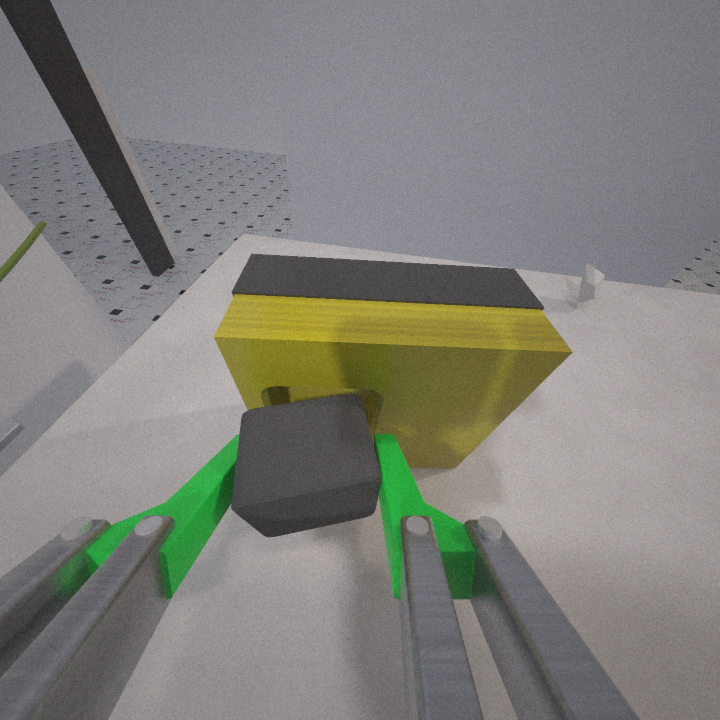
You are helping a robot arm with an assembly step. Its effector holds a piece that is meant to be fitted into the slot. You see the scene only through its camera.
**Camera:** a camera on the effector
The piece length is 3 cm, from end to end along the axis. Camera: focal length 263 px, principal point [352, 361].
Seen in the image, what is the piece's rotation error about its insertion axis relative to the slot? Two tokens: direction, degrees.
anticlockwise 3

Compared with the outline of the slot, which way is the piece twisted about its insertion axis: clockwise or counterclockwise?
It's twisted counterclockwise.

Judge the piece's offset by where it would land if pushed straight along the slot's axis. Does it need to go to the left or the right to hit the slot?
right

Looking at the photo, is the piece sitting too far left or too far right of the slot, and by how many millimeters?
Too far left, 5.6 mm

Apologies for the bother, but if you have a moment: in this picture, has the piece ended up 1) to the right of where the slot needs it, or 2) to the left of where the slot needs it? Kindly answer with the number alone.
2

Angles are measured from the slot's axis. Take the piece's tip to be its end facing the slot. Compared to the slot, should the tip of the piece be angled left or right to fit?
Right.

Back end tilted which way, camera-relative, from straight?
Toward the camera.

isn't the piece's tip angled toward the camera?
no

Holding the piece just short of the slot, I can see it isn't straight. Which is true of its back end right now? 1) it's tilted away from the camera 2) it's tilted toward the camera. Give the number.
2

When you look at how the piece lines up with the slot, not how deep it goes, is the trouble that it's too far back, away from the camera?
No

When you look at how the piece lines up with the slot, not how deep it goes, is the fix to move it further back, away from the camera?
Yes

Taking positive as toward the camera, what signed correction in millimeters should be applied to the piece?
-4.1 mm
